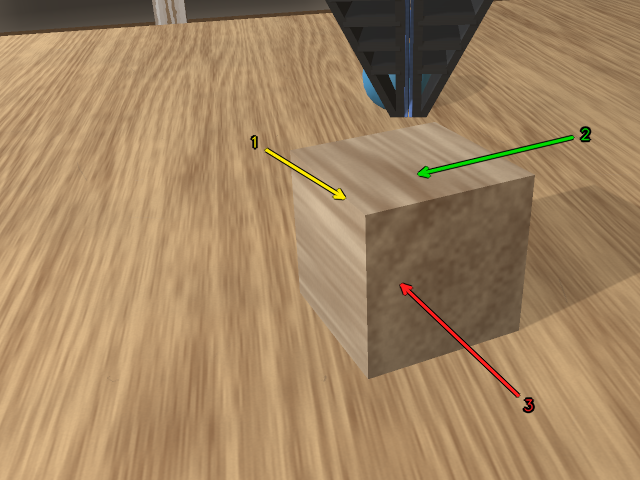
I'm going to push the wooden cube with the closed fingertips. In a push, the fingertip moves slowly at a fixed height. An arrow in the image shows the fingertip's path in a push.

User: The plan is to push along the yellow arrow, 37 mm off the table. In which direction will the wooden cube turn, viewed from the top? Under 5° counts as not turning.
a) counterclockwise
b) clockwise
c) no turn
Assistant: a
